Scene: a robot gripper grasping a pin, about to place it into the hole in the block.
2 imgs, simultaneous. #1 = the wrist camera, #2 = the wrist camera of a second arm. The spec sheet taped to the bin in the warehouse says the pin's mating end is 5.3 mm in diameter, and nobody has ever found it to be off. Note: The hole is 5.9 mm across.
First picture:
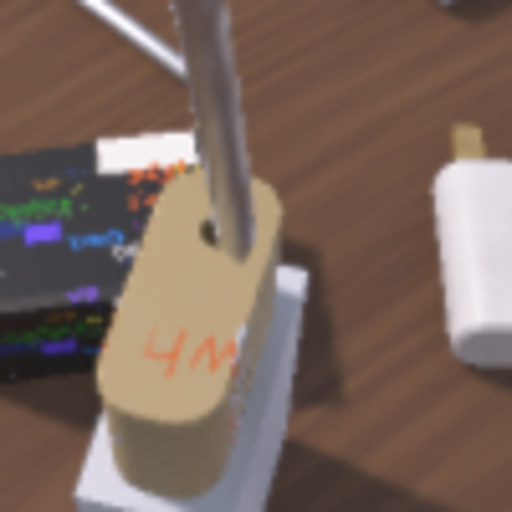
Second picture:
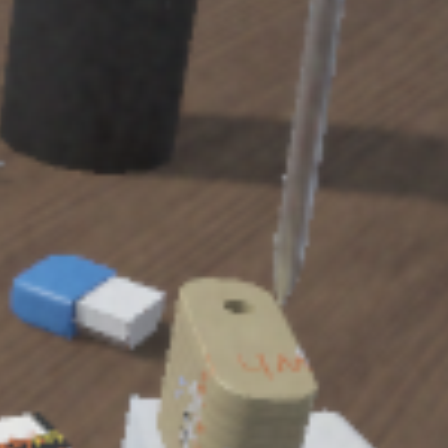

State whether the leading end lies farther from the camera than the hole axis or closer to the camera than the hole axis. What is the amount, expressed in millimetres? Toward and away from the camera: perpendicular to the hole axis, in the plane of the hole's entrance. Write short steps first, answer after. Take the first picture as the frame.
The first picture: leading end at (241,264), hole at (219,231)
The second picture: leading end at (281,305), hole at (239,307)
Let g be the gap along the axis, d the offset away from the first picture's camera, and s the offset to the right in the first picture
s ≈ 3.2 mm
In the first picture it looks -4.7 mm out along the axis: 0.56 g + 0.83 d - 0.01 s = -4.7
In the second picture it looks 1.7 mm out along the axis: 0.9 g + 0.37 d + 0.23 s = 1.7
Solving: g = 4.7 mm, d = -8.8 mm
Answer: 8.8 mm closer
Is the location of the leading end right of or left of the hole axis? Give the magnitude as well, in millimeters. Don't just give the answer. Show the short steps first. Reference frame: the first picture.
Leading end at (241,264), hole at (219,231)
Gap along the axis ≈ 4.8 mm
Pushed straight in, it lands at (240,282)
Its miss has a component of 22.5 px right
Scale that way ≈ 7.09 px/mm
Offset = 22.5 / 7.09 = 3.2 mm
Answer: 3.2 mm right
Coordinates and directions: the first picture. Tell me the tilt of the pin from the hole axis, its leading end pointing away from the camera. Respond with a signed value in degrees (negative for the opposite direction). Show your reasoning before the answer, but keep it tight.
Leading end at (241,264)
50 mm back along its center line: (206,42)
If it were straight, that would be at (252,22)
The difference has a component of 19.5 px closer to the camera
At about 6.63 px/mm, that's 19.5 / 6.63 = 2.9 mm
Its rear end leans asin(2.9 / 50) = 3° that way, so its leading end points farther from the camera
Answer: 3
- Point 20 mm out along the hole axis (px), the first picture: (220,150)
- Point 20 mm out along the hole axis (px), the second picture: (258,208)
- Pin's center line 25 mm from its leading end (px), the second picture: (300,182)
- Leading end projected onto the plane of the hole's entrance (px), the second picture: (276,329)
